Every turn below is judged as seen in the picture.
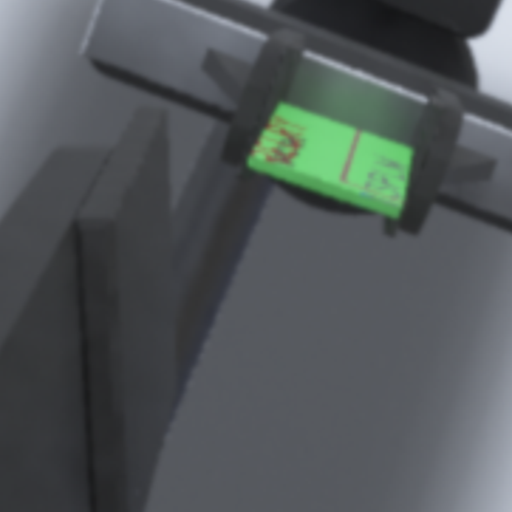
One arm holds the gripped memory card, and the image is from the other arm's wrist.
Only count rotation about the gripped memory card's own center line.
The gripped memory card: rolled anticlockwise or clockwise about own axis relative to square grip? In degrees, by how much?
Anticlockwise, 2°
